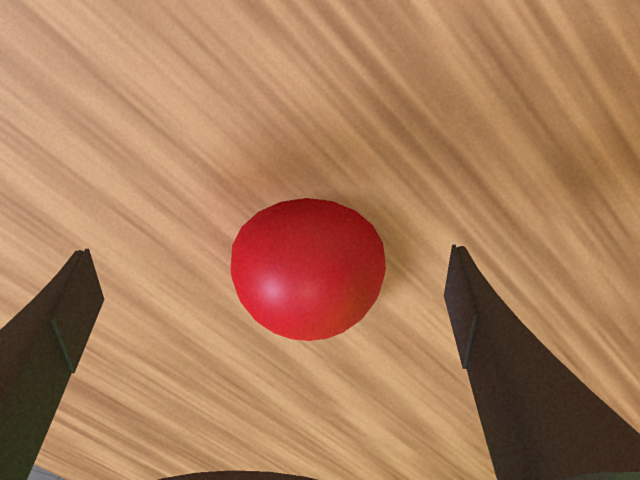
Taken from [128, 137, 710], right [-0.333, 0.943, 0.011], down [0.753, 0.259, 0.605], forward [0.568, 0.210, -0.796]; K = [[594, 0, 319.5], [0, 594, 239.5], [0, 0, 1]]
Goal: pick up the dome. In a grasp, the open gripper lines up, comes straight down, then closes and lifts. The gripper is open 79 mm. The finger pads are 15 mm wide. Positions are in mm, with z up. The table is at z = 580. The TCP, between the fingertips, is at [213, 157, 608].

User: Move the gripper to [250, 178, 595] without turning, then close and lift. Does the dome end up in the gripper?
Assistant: No

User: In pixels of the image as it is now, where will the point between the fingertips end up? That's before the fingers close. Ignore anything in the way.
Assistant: [309, 354]

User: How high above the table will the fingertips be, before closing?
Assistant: 15 mm

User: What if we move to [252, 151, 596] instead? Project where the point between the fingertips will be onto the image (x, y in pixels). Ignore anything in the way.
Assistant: [215, 339]
